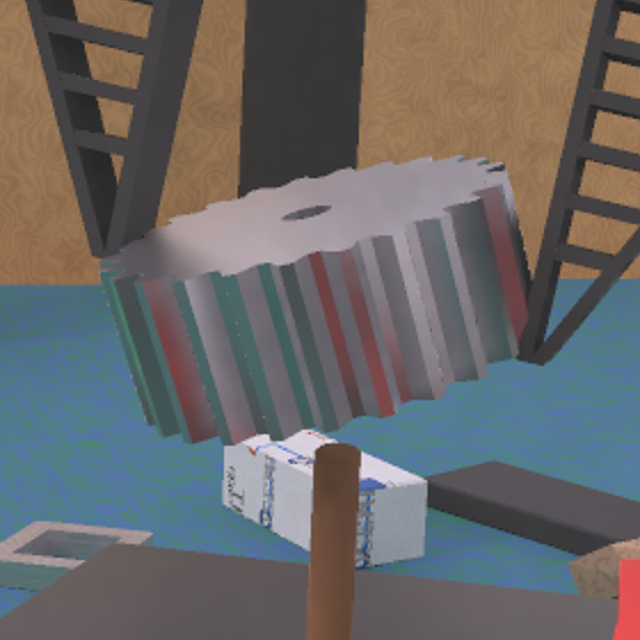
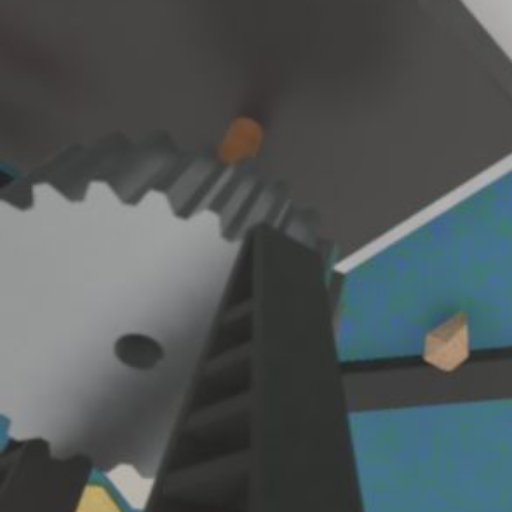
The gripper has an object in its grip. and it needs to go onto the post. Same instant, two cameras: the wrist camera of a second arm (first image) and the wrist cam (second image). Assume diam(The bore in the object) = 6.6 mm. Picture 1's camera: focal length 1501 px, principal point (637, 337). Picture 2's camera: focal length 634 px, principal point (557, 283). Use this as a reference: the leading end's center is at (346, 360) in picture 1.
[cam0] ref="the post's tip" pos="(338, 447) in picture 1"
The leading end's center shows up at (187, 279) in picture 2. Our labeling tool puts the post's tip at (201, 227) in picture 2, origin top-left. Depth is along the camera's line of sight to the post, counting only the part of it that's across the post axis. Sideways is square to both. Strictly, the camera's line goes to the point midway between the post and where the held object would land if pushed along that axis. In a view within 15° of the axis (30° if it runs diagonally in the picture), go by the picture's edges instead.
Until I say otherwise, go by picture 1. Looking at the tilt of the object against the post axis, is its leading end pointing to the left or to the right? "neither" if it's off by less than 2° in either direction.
right
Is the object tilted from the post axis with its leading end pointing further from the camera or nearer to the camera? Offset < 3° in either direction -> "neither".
further
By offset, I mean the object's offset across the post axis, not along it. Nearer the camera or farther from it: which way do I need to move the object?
Nearer the camera.
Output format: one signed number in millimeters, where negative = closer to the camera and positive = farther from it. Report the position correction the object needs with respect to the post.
-1.4
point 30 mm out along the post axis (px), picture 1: (348, 225)
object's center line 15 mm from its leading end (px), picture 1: (318, 255)
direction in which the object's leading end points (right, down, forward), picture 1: [0.19, 0.93, 0.31]
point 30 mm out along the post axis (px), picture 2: (138, 362)
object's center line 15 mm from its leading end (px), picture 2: (154, 329)
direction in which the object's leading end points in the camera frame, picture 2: [-0.15, -0.52, 0.84]
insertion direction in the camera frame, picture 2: [-0.05, -0.75, 0.66]
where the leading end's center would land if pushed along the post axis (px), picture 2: (208, 232)
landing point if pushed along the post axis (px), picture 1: (342, 444)
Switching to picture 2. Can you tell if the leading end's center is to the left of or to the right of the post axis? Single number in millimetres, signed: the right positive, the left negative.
1.3
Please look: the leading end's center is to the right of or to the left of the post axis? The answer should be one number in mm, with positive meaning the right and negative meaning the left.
1.3
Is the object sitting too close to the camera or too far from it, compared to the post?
Too far
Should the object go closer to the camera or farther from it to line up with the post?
Closer
